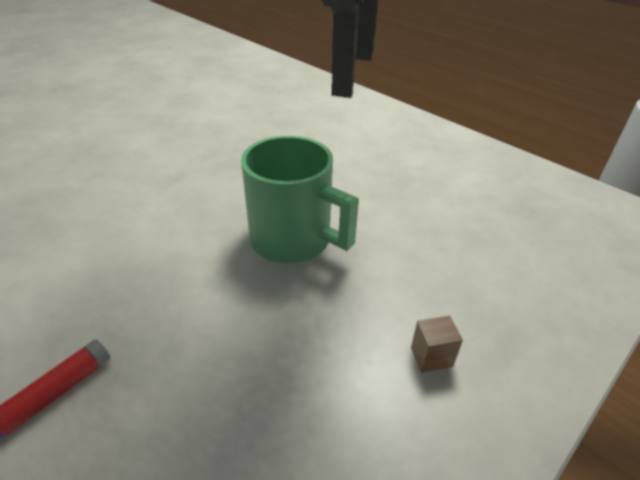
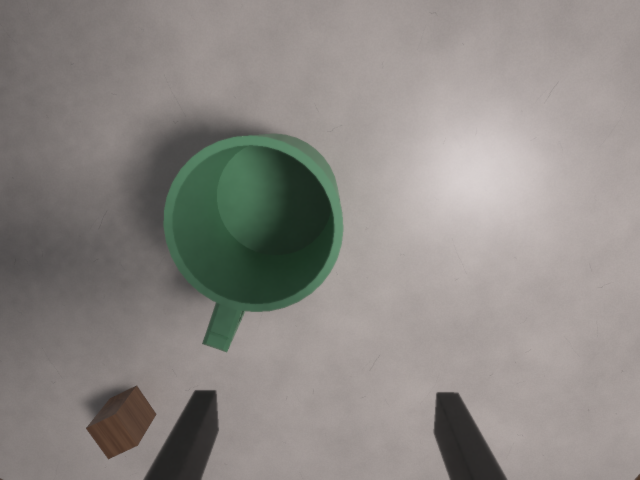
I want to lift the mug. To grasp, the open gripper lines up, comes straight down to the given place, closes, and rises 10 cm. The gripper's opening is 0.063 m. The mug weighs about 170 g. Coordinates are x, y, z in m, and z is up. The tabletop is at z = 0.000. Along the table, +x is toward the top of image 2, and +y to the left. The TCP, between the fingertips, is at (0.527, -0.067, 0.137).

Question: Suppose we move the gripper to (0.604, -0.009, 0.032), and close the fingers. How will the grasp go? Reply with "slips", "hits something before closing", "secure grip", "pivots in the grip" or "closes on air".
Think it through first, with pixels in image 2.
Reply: Open fingertips: (139, 135) and (271, 135)
Their height above the table: 0.032 m
Way in: a finger hits the mug at (256, 136).
Answer: hits something before closing

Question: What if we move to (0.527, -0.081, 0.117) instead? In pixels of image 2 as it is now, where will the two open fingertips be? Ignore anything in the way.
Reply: (275, 375) and (464, 377)
